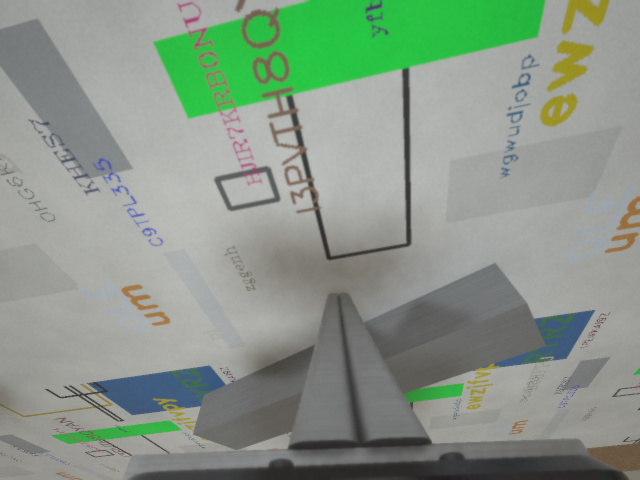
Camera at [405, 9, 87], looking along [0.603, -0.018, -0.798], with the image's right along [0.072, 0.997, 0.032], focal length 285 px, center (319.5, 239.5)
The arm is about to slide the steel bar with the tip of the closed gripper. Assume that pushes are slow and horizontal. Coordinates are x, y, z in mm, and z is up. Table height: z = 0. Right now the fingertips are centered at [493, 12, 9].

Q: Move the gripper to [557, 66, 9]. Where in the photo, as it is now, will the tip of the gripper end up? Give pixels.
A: [442, 368]

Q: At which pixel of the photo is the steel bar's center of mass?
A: [339, 375]

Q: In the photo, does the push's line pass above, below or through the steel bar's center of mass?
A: Above it

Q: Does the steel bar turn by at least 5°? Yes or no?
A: Yes

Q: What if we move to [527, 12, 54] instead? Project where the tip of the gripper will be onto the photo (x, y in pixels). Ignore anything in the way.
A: [352, 456]

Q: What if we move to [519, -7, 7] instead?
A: [299, 331]

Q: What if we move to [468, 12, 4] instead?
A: [334, 237]
